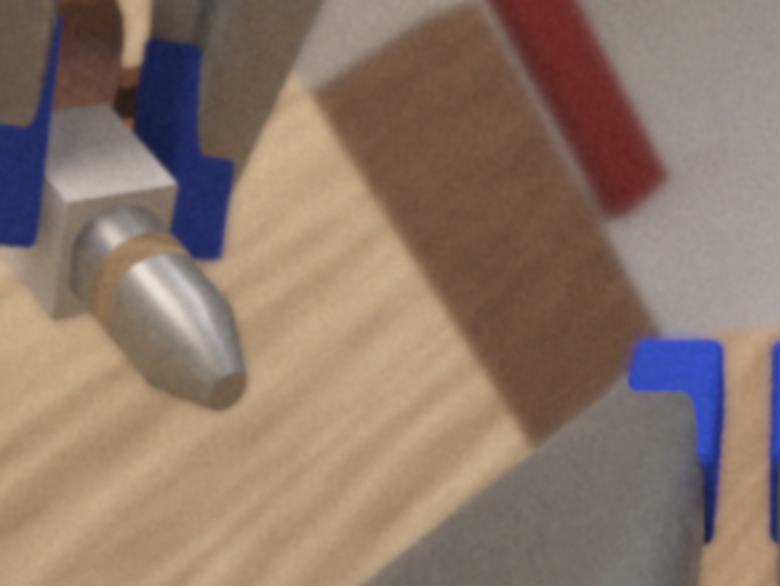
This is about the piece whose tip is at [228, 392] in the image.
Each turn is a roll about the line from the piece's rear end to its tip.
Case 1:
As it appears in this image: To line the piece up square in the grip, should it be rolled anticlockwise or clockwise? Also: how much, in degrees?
19 degrees clockwise
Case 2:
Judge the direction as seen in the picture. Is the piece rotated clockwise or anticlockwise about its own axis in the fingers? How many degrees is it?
19 degrees anticlockwise
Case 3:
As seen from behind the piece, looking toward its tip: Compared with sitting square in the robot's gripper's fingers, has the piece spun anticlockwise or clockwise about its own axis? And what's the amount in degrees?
19 degrees clockwise
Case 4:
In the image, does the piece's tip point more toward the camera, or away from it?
Toward
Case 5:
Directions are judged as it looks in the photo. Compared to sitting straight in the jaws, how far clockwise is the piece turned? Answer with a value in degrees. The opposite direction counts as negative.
-19
